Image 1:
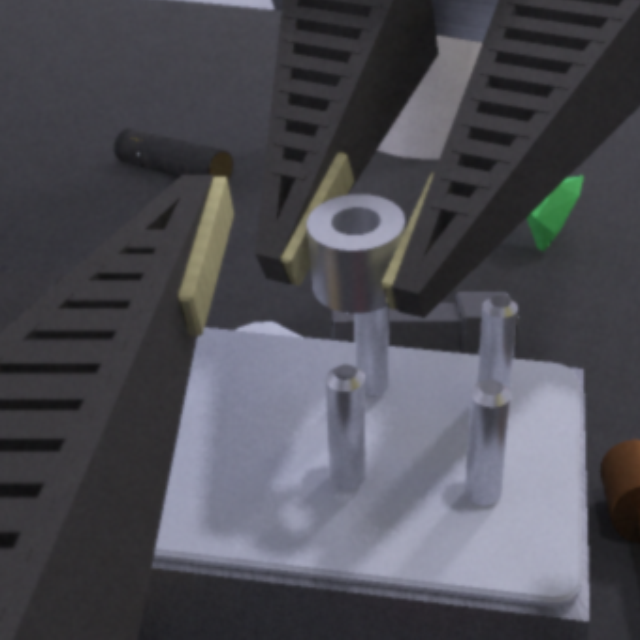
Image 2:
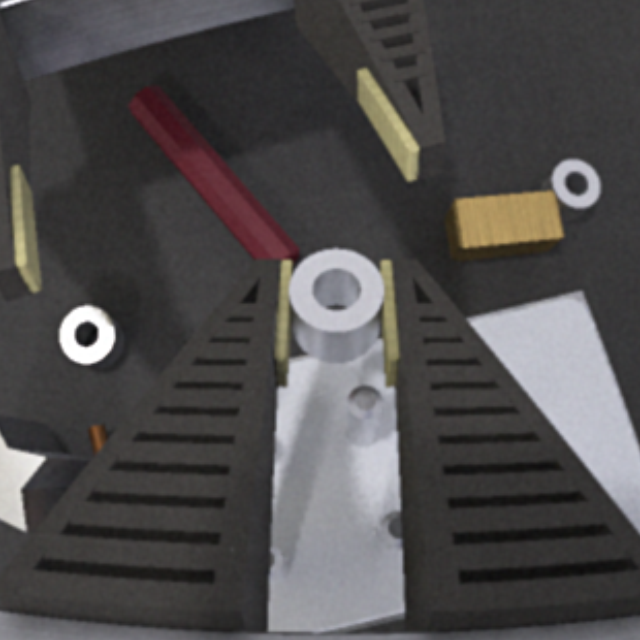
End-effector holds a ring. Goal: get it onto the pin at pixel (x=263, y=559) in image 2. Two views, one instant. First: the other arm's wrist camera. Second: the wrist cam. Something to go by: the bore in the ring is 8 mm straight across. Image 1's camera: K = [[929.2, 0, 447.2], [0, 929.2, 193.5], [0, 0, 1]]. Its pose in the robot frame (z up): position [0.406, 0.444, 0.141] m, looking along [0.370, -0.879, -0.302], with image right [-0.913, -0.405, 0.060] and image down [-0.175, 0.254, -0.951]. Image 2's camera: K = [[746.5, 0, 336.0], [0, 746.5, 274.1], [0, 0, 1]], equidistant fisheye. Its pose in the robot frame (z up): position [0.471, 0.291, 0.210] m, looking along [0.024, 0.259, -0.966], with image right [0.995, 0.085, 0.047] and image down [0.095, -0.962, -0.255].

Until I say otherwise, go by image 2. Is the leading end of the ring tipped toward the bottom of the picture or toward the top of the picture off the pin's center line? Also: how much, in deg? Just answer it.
4 deg down
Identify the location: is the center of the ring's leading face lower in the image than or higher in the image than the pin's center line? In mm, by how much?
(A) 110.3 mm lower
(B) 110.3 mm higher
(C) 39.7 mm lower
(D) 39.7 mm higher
D
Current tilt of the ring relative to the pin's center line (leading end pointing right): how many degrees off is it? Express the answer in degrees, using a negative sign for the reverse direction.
0
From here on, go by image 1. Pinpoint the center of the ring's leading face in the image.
(359, 284)
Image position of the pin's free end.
(500, 301)
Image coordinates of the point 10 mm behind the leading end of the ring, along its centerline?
(356, 235)
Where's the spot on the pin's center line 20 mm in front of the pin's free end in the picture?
(507, 220)
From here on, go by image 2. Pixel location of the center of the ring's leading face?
(336, 324)
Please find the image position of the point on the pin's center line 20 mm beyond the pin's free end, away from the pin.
(252, 551)
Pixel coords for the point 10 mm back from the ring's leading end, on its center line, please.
(336, 297)
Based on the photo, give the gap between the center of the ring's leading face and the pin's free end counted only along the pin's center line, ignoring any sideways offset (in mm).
25.8
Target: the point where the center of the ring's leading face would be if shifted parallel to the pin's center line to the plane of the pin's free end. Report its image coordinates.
(336, 370)
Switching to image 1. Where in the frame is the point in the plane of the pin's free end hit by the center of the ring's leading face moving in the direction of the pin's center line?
(360, 402)
